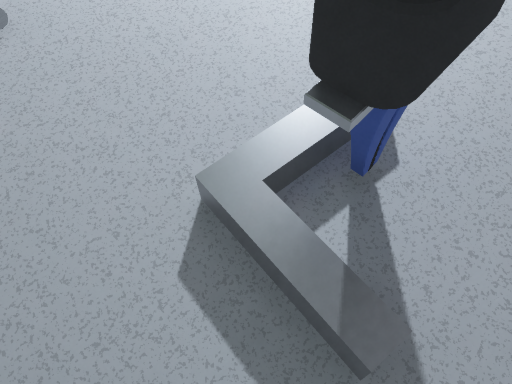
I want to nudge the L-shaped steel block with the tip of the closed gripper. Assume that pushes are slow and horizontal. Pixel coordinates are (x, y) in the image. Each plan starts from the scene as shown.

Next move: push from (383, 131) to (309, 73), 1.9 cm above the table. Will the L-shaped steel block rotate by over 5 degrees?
Yes

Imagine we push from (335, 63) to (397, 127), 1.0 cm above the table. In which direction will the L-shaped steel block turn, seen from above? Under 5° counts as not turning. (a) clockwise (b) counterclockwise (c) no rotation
a

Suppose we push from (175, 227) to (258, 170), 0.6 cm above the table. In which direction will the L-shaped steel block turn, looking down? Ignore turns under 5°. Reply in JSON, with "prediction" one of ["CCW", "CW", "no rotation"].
{"prediction": "CW"}
